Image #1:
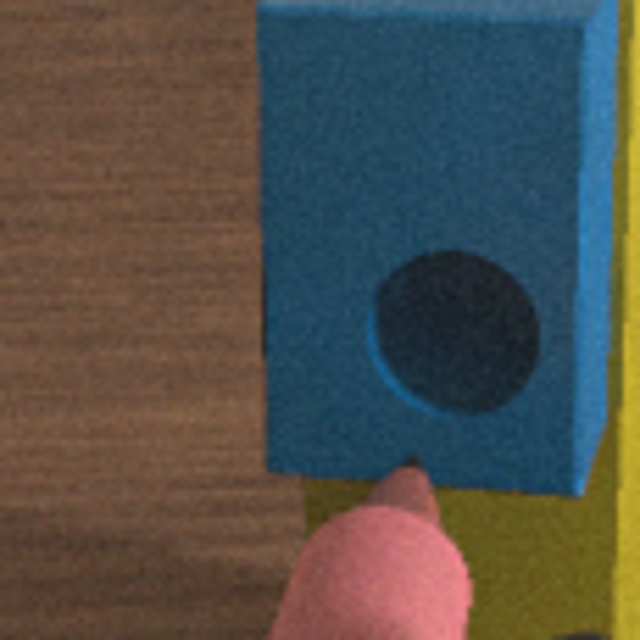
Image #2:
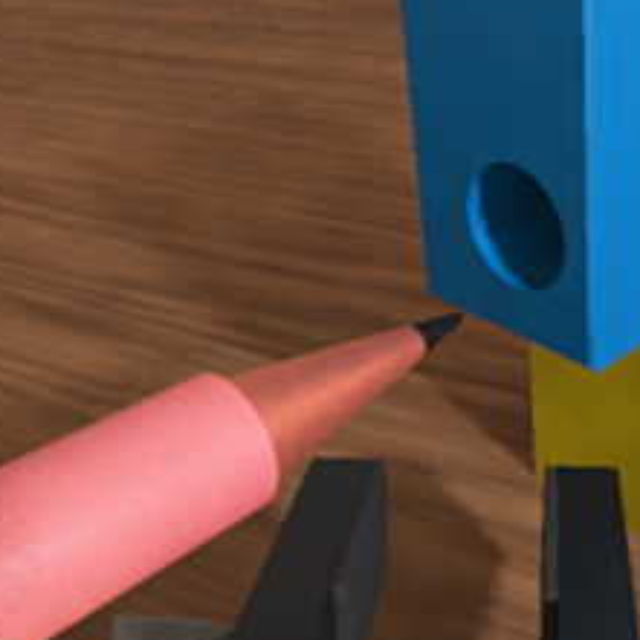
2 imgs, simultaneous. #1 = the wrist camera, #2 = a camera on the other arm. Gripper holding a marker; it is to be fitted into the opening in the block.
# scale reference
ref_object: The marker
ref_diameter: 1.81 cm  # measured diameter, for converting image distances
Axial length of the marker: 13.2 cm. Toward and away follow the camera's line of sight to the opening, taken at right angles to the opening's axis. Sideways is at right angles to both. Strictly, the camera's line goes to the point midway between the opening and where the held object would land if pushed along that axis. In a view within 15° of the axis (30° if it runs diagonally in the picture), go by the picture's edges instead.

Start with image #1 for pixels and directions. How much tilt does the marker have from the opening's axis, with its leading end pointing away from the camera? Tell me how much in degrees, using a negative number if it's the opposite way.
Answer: 7
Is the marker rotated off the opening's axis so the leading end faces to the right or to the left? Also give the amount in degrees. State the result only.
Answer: Left, 4 deg
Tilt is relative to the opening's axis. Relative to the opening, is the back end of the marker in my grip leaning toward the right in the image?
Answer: Yes
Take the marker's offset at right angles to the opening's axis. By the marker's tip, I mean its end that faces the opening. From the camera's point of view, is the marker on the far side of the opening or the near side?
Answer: The far side
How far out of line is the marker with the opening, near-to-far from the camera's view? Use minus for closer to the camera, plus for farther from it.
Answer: +12 mm
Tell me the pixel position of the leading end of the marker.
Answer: (414, 460)
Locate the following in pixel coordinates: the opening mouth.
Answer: (453, 335)
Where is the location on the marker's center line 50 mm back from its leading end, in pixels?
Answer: (375, 614)
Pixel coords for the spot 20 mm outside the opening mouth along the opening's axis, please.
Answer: (421, 390)
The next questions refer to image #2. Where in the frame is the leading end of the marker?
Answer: (459, 317)
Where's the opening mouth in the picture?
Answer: (514, 228)
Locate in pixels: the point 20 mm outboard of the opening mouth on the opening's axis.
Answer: (417, 272)
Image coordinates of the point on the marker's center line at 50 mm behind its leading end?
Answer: (183, 465)
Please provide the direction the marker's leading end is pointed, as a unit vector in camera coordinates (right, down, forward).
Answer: [0.59, -0.30, 0.75]
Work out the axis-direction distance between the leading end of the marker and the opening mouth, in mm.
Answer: 11 mm
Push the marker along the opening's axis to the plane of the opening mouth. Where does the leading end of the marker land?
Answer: (506, 292)
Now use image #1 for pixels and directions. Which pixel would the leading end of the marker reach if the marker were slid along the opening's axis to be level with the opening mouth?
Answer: (431, 429)
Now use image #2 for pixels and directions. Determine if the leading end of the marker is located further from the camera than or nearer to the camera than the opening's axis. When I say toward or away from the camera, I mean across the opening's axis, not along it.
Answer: Further
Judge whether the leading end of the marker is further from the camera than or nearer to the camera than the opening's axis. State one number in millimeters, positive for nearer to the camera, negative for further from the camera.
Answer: -9
